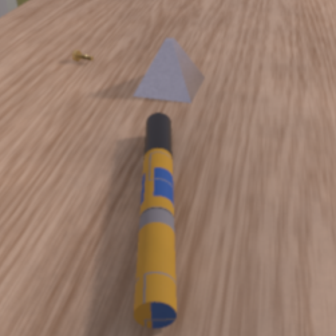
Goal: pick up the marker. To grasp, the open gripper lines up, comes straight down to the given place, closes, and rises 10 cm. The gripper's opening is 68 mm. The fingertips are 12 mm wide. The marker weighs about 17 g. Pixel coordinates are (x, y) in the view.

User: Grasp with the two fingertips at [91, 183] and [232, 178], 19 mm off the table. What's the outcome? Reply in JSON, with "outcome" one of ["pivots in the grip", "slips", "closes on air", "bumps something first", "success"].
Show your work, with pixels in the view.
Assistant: Way in: clear.
Between the pads: nothing. They close 3 mm short of it.
Answer: {"outcome": "closes on air"}
